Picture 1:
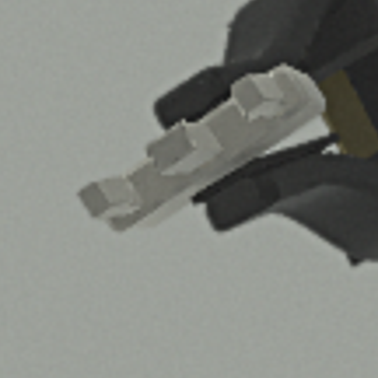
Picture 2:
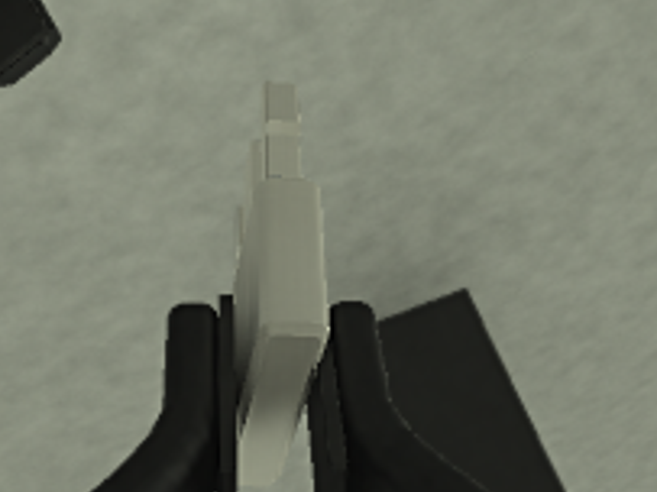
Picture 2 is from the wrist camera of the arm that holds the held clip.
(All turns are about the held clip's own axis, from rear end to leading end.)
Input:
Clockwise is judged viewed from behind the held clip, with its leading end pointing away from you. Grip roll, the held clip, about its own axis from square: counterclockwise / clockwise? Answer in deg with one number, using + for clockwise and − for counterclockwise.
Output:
6
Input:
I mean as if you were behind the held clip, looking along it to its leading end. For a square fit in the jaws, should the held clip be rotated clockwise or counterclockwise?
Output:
Counterclockwise
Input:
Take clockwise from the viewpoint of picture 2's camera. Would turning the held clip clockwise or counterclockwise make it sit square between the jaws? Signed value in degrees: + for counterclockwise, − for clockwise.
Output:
6
